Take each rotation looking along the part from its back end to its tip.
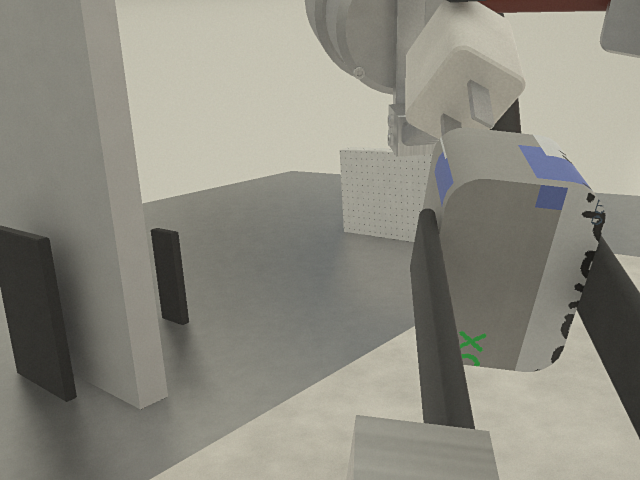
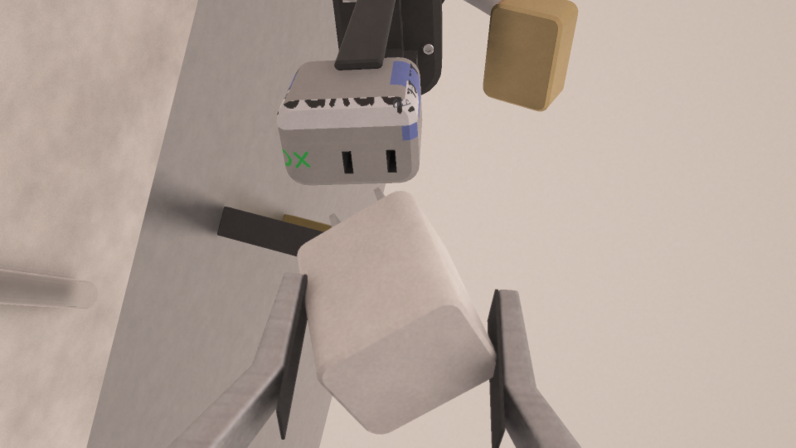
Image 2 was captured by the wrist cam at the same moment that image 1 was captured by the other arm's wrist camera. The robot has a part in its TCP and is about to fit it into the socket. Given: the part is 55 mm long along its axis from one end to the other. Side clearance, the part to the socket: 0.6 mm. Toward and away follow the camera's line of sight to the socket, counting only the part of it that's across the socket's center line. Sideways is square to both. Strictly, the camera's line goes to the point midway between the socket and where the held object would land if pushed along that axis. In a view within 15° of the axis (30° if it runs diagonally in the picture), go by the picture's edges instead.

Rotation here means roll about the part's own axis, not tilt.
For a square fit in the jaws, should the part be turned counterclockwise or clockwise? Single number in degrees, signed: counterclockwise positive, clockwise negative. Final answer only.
-31

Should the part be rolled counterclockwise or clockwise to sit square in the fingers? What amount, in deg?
Clockwise, 31°

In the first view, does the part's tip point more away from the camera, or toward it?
Toward
